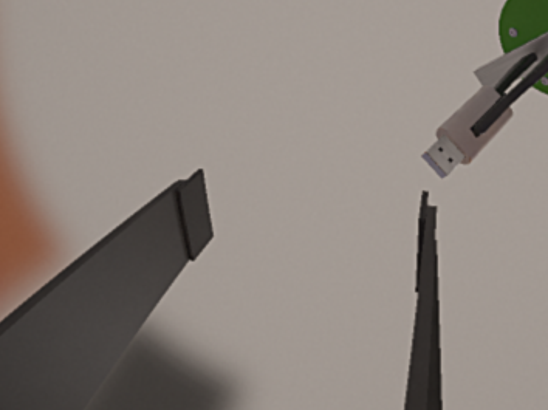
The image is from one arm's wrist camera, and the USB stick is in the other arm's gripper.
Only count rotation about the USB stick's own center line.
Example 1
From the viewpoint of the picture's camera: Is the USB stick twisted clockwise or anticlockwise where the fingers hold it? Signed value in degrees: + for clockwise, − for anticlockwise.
-11

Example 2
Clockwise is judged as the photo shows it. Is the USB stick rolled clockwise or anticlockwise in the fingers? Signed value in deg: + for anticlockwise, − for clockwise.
11
